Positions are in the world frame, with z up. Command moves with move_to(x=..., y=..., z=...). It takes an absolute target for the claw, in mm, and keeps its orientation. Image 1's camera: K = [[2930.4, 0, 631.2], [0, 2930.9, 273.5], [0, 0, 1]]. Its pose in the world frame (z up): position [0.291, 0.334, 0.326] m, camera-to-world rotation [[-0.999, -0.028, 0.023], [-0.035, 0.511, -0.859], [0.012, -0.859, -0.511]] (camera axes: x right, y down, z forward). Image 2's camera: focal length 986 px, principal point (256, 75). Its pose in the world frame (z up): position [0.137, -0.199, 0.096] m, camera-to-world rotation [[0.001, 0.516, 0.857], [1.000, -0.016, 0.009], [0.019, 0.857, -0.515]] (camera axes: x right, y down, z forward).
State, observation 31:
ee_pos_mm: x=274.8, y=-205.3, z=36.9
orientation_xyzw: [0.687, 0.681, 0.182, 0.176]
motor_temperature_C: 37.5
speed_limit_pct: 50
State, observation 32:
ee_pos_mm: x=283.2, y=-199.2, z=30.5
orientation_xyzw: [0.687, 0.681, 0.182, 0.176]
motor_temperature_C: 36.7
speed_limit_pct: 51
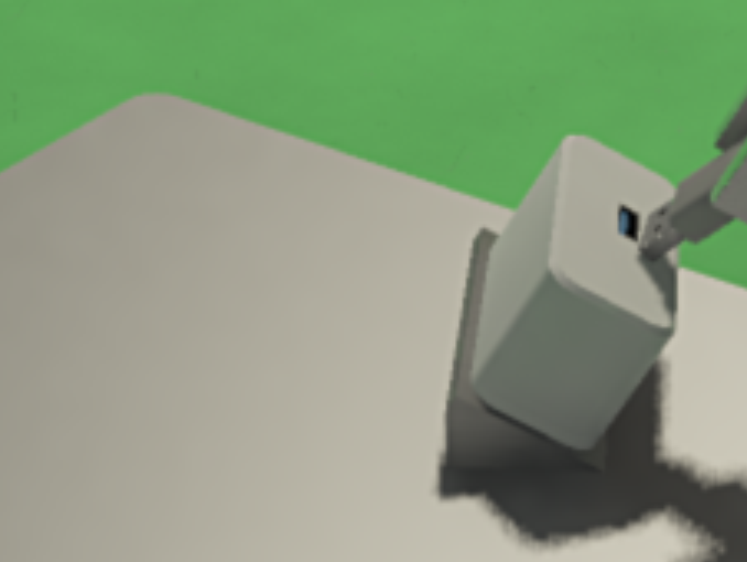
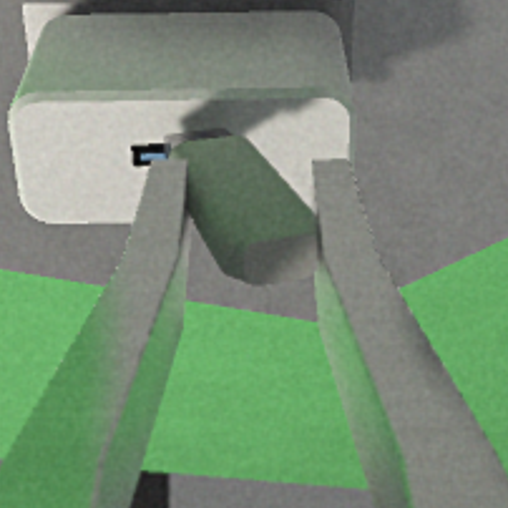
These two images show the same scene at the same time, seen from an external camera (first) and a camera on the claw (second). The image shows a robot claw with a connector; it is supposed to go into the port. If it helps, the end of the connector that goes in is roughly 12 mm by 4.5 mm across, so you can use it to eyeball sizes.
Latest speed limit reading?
51%

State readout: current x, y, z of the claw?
x=283.2, y=-199.2, z=30.5

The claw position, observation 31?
x=274.8, y=-205.3, z=36.9
